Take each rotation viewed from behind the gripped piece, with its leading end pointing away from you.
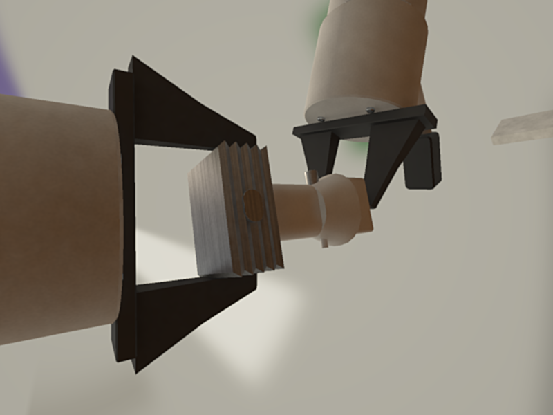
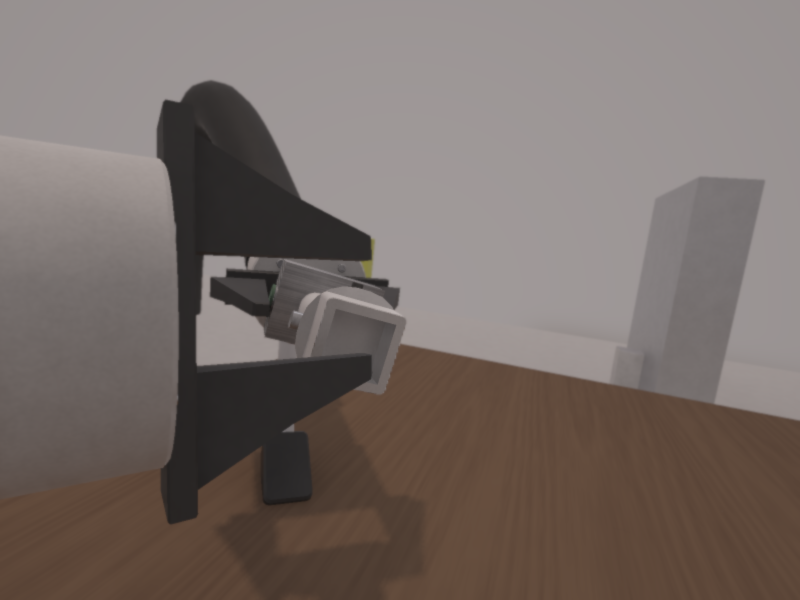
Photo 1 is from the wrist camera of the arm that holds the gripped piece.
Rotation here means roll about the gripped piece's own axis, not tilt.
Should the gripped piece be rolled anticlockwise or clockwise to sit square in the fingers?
Clockwise

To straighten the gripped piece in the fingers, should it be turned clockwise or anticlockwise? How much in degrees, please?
Clockwise, 12°
